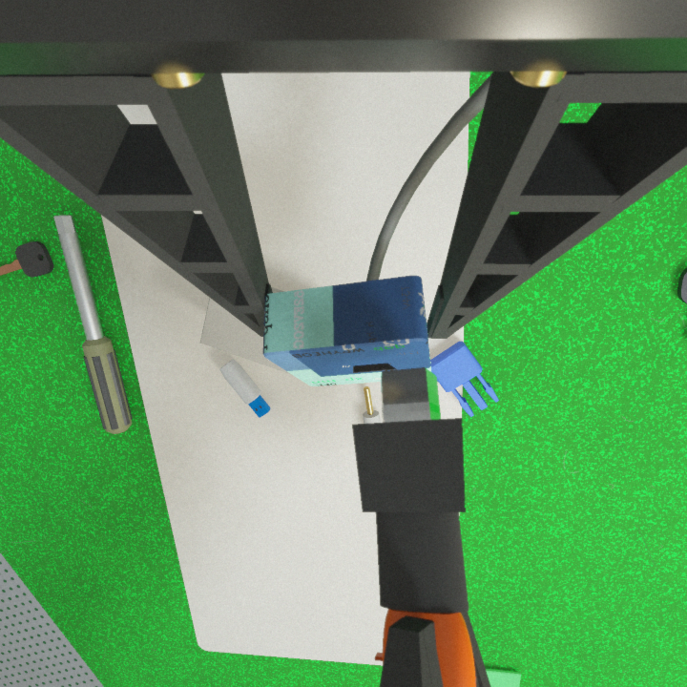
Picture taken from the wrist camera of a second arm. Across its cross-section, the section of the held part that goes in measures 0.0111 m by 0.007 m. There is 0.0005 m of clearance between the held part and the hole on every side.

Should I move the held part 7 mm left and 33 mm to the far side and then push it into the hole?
Not yet. Twist the held part 3° clockwise, as seen from its back end. Then make that move, and push it straight in.
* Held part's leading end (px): x=405, y=373
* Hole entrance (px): x=372, y=368
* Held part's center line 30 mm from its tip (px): x=418, y=548
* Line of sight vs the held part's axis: 77°
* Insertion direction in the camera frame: [-0.03, -0.95, 0.30]
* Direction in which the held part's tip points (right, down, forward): [-0.03, -0.95, 0.30]
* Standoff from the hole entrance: 10 mm
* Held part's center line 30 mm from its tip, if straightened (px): x=418, y=548
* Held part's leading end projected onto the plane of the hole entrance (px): x=402, y=325
